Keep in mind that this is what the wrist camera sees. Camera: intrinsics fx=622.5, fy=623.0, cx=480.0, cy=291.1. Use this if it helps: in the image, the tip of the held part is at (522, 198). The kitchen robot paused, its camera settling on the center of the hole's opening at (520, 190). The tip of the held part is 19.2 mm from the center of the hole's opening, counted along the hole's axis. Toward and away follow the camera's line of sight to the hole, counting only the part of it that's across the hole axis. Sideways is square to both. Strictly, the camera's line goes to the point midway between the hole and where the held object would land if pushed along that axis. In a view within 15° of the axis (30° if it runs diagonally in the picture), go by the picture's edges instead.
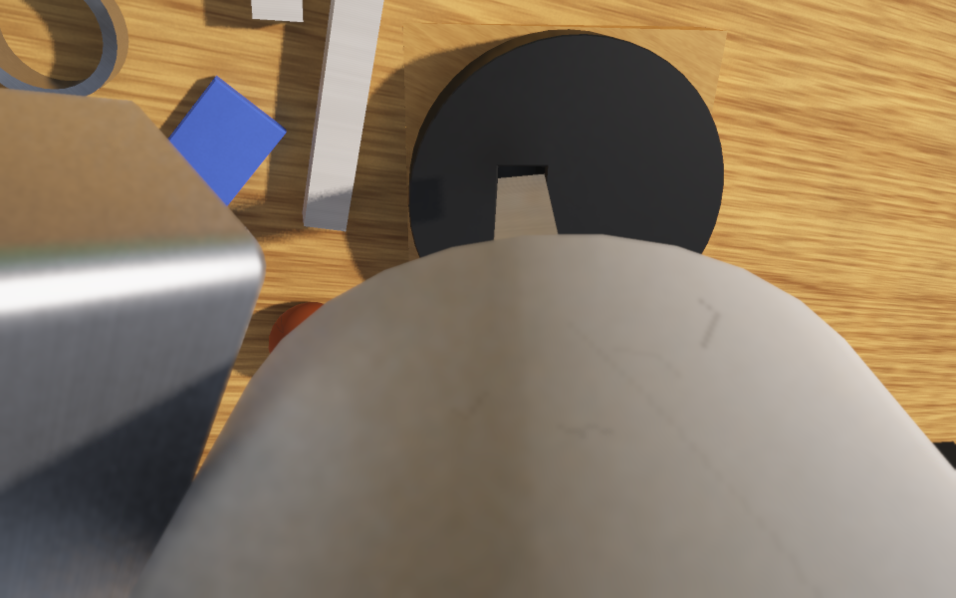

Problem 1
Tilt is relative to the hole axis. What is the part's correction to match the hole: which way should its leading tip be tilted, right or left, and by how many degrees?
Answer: Left, 6 degrees

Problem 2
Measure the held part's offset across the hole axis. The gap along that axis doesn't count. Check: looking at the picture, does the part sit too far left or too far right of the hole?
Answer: Too far left

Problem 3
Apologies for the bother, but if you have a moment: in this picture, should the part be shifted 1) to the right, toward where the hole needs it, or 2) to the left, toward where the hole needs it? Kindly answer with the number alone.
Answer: 1

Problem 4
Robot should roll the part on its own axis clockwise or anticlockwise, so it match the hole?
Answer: clockwise

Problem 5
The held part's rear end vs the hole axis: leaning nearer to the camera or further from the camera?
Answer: Nearer

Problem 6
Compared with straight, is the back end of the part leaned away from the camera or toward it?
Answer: Toward the camera

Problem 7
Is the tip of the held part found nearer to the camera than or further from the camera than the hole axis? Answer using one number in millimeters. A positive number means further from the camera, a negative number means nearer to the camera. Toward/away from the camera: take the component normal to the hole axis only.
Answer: -4

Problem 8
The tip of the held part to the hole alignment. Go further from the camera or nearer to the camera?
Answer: Further
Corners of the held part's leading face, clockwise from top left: (497, 178), (544, 174), (547, 218), (502, 222)
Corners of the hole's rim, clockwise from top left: (498, 167), (545, 167), (542, 212), (496, 213)
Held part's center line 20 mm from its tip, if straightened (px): (534, 222)
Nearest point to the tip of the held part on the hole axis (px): (530, 209)
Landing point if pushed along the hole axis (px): (513, 180)
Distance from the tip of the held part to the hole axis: 4 mm
